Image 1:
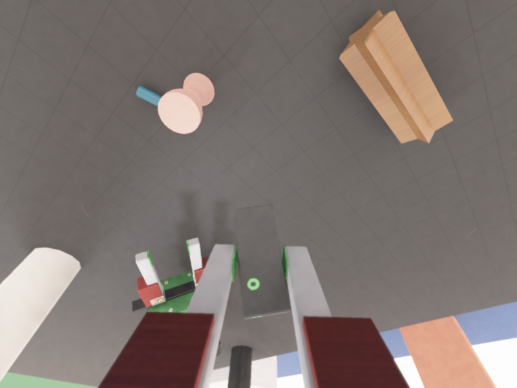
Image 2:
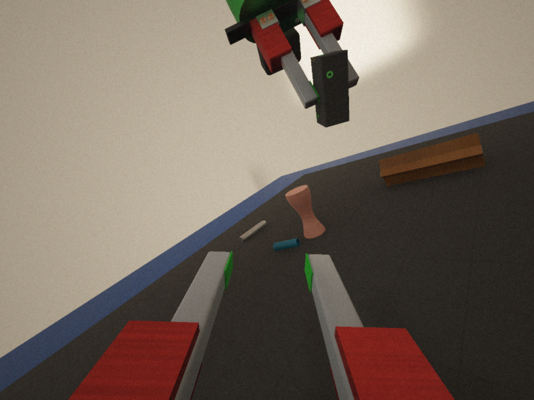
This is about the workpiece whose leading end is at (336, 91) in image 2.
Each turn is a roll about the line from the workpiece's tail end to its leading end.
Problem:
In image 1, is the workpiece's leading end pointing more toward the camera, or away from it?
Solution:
Away
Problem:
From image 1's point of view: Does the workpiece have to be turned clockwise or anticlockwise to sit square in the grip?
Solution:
Clockwise
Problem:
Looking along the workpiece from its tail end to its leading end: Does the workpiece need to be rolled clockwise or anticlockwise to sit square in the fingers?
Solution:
Clockwise
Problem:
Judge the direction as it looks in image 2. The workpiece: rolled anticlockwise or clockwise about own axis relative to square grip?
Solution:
Clockwise
